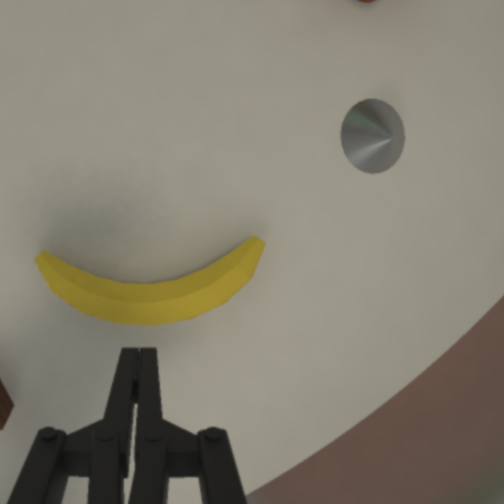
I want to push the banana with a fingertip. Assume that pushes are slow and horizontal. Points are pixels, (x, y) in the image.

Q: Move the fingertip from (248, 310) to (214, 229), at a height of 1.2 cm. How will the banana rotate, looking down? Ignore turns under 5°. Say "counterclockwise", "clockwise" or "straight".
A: counterclockwise

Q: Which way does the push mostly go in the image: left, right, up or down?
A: up
